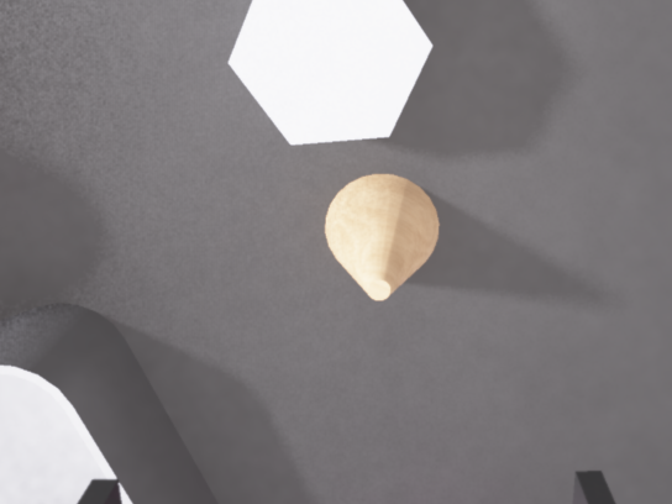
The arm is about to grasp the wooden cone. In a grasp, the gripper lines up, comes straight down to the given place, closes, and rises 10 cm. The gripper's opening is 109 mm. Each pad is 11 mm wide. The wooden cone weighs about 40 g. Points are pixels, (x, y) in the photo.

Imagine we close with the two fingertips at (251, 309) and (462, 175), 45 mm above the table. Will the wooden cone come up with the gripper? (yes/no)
no
